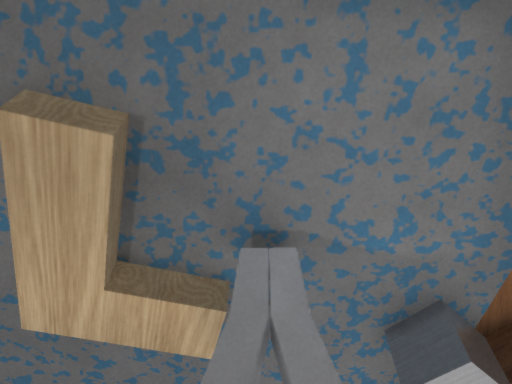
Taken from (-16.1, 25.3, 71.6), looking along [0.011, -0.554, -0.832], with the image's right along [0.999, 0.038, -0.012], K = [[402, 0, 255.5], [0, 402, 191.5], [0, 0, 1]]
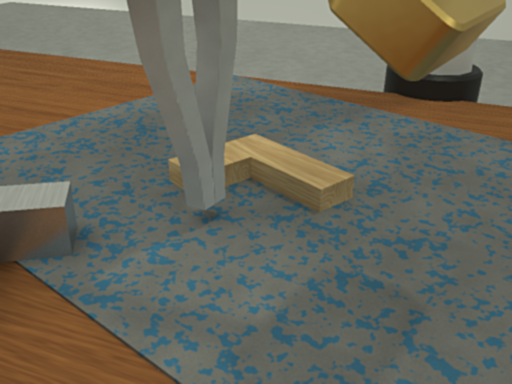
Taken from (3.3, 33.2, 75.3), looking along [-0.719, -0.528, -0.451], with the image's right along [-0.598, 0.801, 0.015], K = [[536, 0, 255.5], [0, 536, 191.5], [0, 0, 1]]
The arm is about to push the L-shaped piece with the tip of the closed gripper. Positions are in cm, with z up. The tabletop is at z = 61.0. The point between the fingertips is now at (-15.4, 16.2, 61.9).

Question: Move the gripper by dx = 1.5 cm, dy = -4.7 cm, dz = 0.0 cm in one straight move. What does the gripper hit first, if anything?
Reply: Nothing
